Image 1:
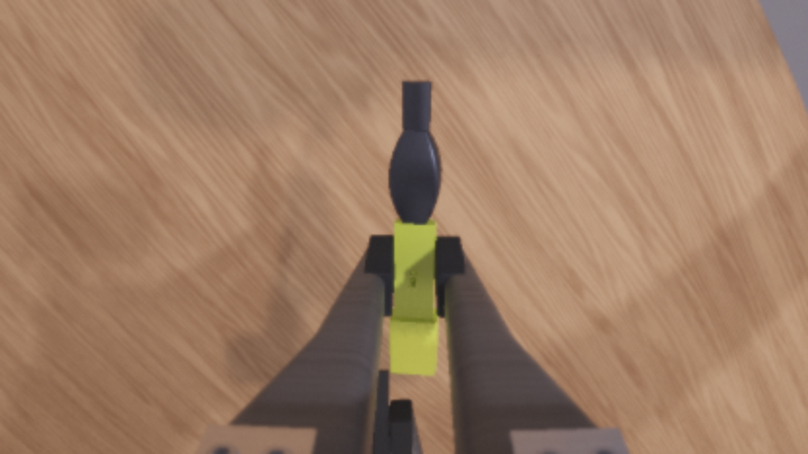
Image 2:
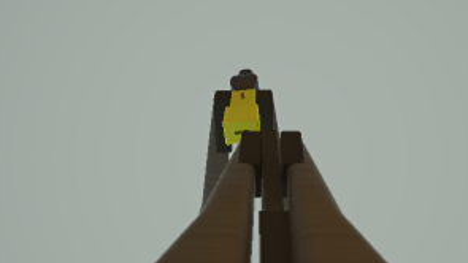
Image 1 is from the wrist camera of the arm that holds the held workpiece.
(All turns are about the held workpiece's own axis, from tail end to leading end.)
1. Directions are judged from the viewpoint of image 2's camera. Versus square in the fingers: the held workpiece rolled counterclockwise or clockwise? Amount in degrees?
6 degrees counterclockwise

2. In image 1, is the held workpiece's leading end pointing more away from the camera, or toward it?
away

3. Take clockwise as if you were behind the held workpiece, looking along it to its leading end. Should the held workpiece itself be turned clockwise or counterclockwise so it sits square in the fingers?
counterclockwise
